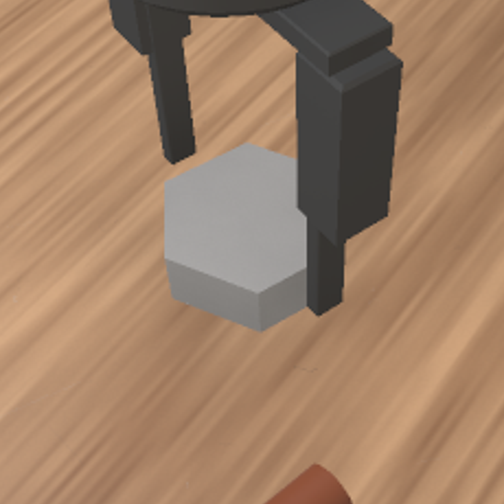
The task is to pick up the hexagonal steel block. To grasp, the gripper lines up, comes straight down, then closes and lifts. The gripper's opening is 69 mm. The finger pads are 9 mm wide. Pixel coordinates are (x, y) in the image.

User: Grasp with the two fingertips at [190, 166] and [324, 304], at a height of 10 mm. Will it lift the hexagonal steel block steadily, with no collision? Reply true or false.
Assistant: true
